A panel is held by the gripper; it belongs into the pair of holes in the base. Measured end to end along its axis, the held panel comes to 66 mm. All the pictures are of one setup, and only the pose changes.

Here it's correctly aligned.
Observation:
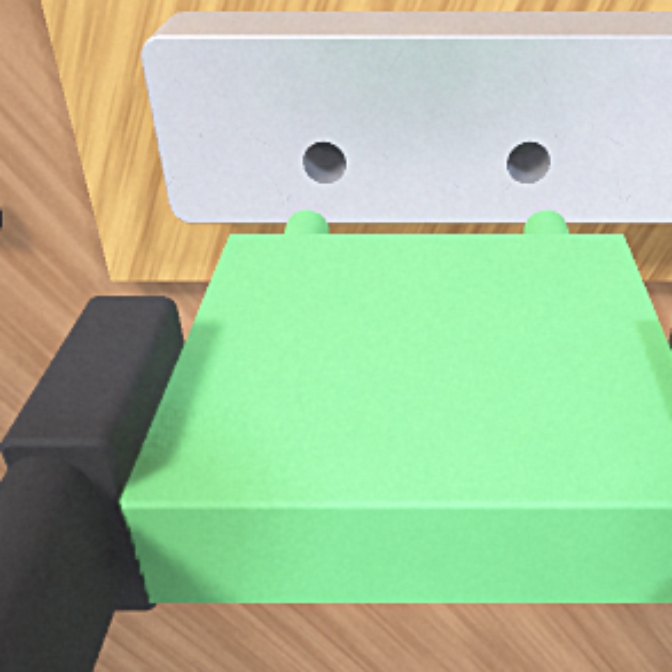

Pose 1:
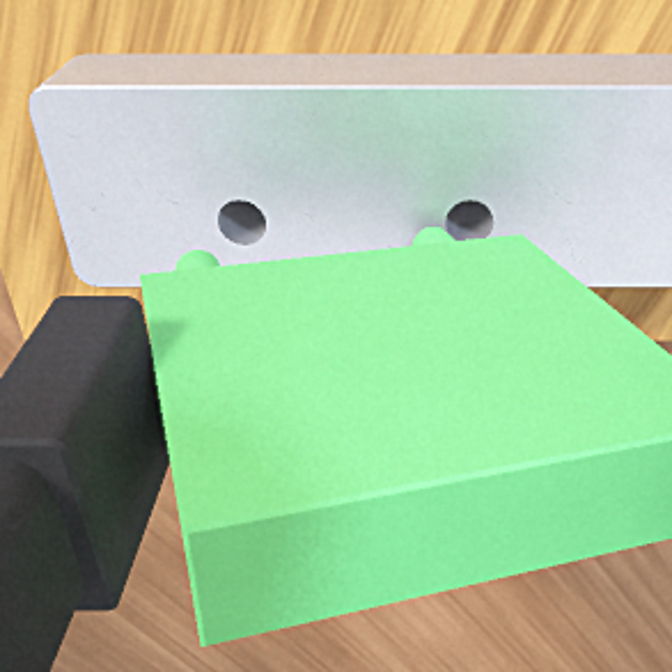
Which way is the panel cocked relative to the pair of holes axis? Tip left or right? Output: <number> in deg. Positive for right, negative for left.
-18
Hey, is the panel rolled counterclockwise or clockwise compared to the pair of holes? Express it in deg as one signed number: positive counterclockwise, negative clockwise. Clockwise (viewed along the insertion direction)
-2
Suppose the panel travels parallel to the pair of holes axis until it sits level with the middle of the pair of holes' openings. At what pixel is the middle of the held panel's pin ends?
(323, 233)

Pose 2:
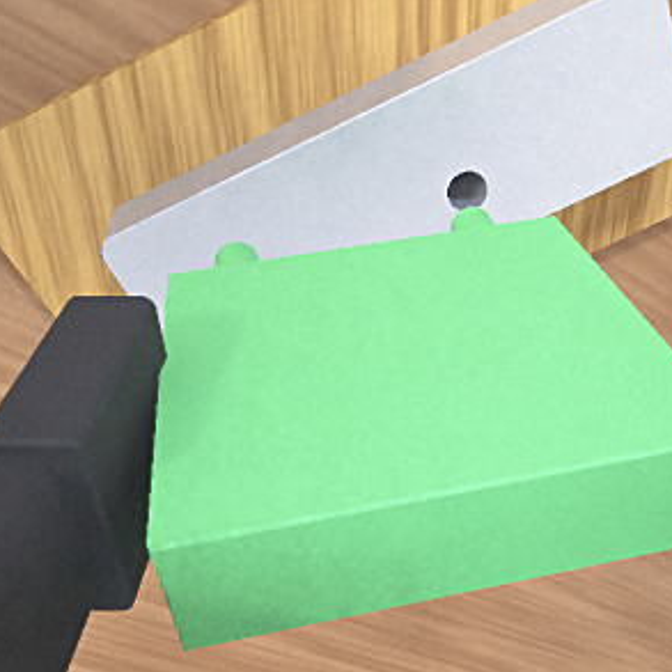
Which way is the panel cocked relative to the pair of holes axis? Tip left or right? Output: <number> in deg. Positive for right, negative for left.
-1
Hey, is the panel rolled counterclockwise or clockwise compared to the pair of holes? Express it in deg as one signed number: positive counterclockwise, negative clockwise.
-19
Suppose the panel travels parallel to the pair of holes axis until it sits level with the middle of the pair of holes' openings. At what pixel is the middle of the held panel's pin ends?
(338, 182)

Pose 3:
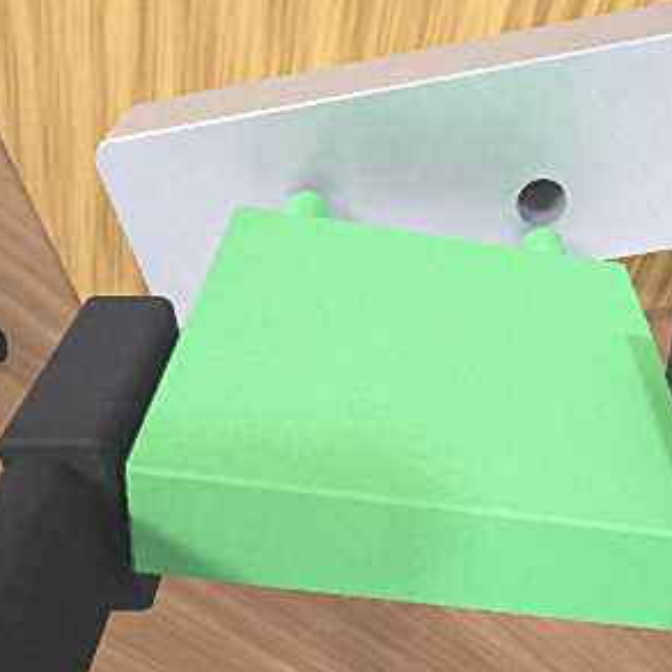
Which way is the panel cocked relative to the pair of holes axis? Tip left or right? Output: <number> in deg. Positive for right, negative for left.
0
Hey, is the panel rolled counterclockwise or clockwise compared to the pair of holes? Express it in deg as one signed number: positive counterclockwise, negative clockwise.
-20
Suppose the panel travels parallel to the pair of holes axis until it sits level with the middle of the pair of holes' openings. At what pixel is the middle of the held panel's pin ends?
(426, 219)

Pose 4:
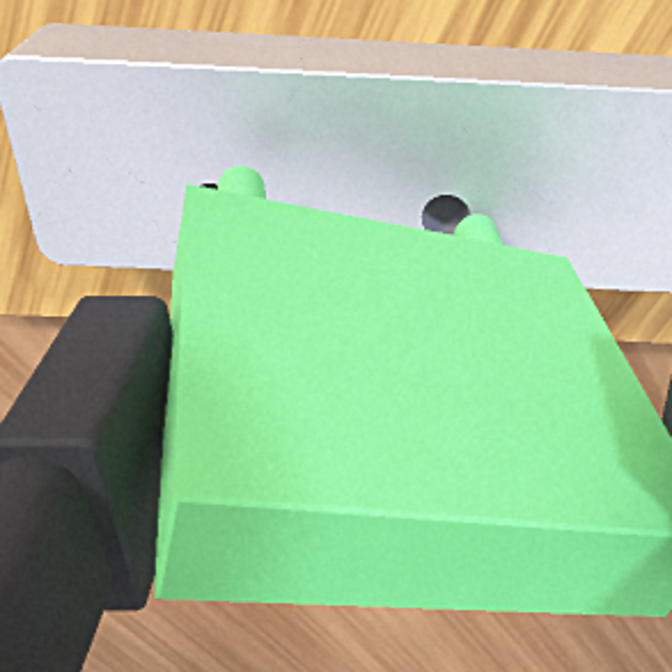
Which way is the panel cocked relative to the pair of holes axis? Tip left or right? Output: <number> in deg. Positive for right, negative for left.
-11
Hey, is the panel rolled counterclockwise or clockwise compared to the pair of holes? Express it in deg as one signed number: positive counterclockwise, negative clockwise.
-15
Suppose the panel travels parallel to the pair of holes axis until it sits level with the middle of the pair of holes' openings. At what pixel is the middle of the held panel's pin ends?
(364, 196)

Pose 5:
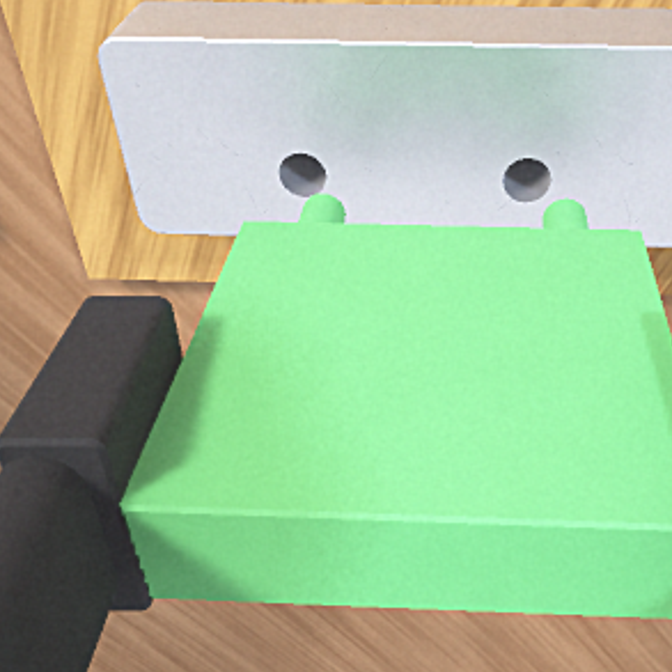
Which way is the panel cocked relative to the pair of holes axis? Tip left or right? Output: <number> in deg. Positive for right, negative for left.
0
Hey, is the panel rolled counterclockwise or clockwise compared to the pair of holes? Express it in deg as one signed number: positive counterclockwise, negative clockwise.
0
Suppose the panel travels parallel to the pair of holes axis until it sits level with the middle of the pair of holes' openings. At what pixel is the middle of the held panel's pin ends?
(446, 178)

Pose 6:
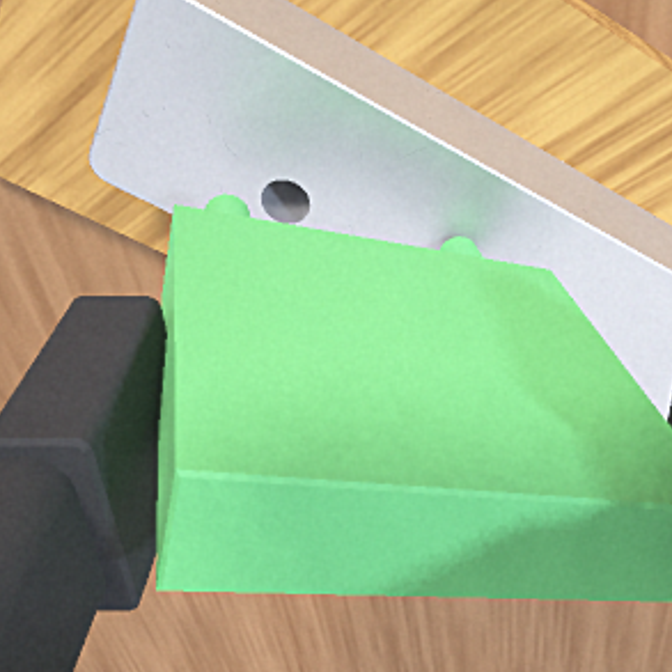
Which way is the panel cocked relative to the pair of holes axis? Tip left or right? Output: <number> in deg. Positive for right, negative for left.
-15
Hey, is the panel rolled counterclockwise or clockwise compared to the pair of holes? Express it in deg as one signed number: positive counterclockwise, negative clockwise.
12
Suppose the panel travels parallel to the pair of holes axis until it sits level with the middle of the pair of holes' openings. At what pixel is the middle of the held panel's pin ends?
(351, 216)
